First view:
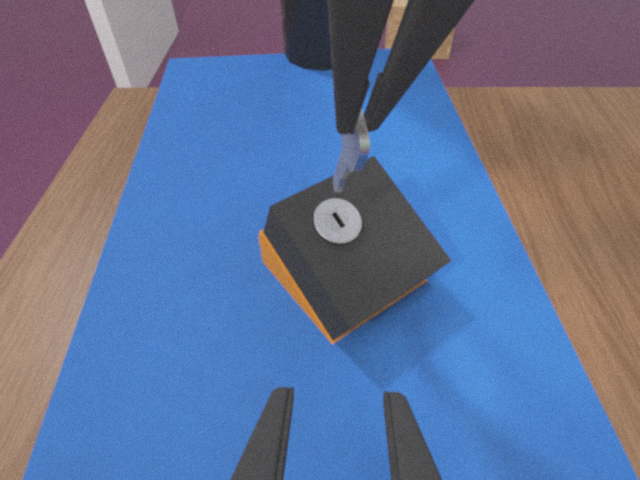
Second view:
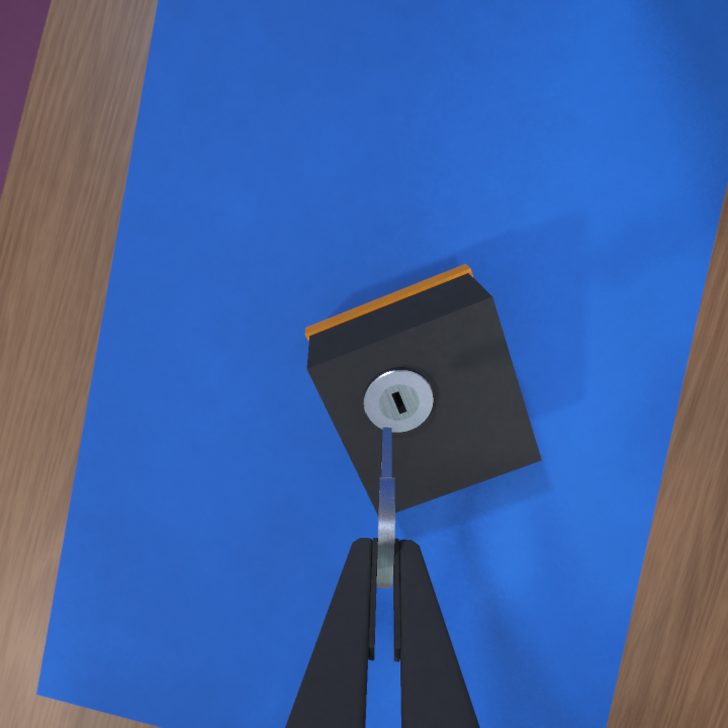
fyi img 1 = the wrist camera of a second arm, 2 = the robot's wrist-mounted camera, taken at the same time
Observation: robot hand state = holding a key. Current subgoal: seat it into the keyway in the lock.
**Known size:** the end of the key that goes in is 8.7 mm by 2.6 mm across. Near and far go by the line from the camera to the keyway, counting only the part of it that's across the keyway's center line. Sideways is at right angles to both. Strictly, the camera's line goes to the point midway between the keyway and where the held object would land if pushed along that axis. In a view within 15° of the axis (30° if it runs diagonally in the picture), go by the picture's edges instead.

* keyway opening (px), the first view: (338, 220)
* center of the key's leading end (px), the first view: (336, 188)
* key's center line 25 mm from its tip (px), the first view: (346, 161)
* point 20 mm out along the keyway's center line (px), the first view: (349, 202)
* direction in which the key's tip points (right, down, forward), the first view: [-0.12, 0.34, 0.93]
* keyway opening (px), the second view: (399, 402)
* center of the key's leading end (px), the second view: (386, 434)
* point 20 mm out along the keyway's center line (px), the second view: (407, 431)
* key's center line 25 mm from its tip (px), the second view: (386, 485)
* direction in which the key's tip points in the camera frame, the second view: [0.05, -0.43, 0.90]
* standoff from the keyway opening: 27 mm
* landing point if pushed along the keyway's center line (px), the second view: (378, 394)
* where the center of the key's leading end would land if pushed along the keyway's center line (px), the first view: (322, 214)
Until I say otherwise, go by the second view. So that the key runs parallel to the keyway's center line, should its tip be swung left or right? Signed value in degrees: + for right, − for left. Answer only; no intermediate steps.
-6.7
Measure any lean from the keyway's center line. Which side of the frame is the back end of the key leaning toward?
Left
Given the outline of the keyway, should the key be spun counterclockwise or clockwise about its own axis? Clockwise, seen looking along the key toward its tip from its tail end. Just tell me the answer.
counterclockwise
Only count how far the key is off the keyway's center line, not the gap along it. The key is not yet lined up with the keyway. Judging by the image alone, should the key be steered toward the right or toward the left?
Toward the right
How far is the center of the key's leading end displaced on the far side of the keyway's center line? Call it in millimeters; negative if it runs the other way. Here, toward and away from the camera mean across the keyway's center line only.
-5
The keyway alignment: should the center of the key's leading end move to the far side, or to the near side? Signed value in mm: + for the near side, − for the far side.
-5
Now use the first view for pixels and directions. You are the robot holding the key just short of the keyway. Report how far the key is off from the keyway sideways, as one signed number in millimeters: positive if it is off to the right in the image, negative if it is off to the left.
-8 mm
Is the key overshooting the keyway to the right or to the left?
left
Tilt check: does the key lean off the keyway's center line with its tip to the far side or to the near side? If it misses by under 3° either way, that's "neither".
far side
